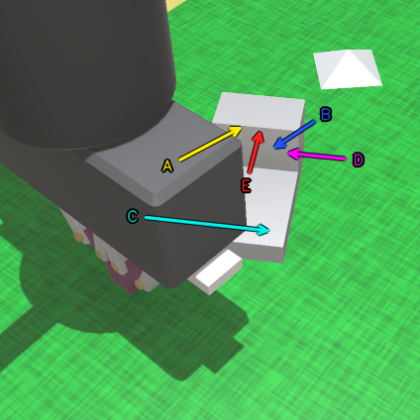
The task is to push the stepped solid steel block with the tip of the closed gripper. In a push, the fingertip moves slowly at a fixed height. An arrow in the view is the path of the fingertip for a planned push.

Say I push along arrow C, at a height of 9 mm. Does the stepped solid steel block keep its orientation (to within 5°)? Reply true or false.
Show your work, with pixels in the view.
The push goes from [145, 217] to [267, 230].
In the view, it goes mostly right.
The center of mass is at [255, 167]. Projected to the push's height, it's at [256, 174].
The push's line passes below the center of mass.
Pushing right, below the center of mass, turns it counterclockwise.
Answer: false
